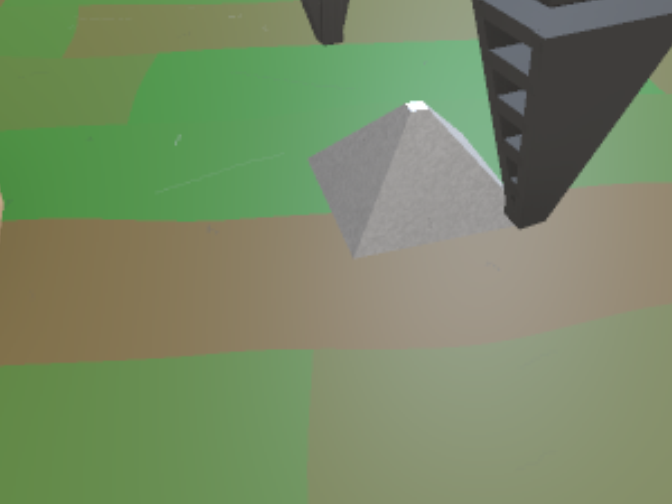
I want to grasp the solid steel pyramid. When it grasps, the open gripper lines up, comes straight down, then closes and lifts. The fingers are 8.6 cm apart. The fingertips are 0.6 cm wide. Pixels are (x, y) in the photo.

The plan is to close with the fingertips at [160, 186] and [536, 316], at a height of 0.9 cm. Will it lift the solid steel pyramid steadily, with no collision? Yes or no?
No
